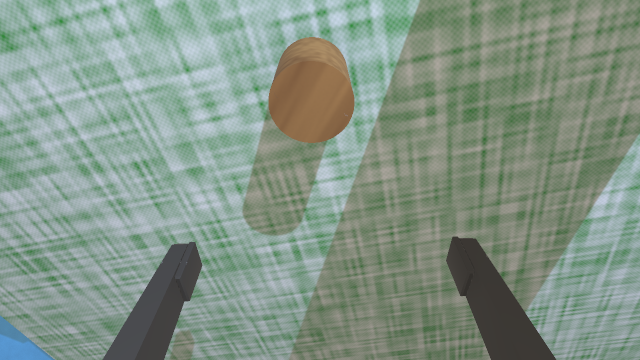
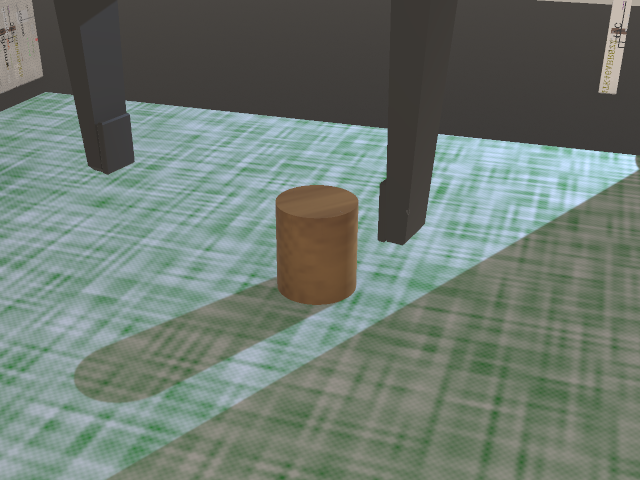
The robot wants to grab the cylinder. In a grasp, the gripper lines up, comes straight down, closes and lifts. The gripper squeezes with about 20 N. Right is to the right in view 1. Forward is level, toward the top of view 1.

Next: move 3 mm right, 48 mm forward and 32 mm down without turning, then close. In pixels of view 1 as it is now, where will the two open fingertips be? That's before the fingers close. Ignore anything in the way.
[206, 80] and [457, 75]

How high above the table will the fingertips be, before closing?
17 mm

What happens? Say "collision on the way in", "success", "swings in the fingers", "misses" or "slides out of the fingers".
success
